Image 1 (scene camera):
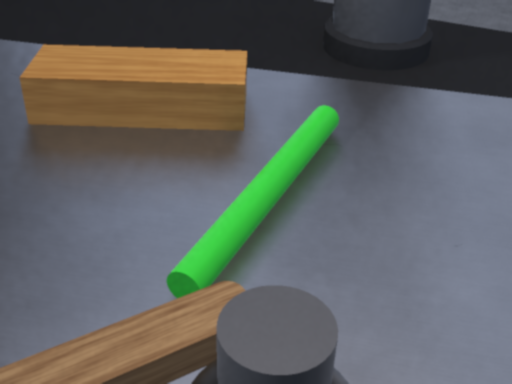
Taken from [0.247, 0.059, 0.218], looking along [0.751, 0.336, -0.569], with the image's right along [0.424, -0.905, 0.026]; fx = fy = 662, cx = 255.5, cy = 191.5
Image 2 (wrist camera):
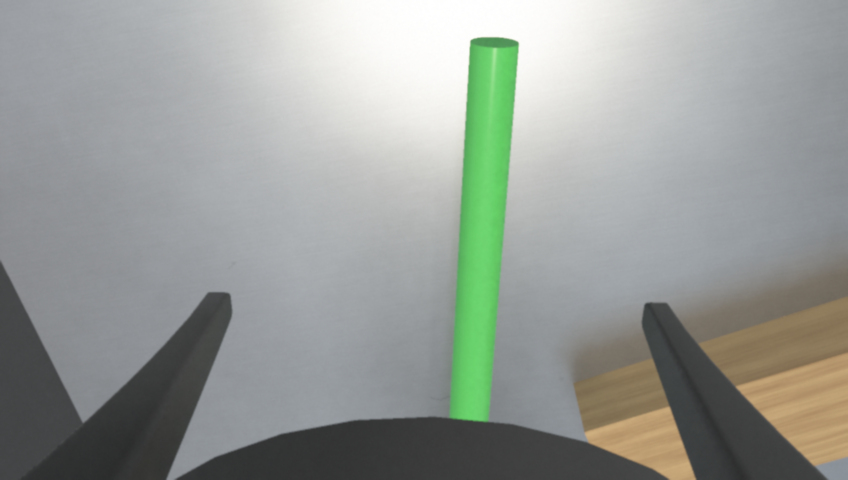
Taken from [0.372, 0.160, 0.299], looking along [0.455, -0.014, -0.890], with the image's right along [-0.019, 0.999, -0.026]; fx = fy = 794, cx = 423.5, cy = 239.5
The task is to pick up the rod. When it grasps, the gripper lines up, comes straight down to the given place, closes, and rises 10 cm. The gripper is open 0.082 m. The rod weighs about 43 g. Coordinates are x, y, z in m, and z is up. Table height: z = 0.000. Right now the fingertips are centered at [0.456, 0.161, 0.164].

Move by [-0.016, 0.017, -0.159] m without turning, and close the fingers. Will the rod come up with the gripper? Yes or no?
Yes

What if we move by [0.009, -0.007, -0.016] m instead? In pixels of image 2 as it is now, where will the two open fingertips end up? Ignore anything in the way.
[220, 299] and [589, 308]

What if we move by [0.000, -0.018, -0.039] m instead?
[197, 217] and [534, 225]
